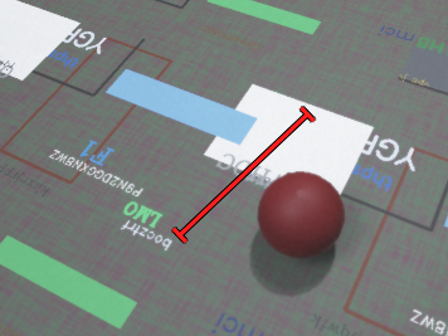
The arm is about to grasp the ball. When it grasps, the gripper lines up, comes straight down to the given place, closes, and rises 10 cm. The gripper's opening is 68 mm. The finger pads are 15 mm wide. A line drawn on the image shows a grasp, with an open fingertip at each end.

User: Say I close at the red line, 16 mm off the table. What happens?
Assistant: The fingers miss it, and close on air.
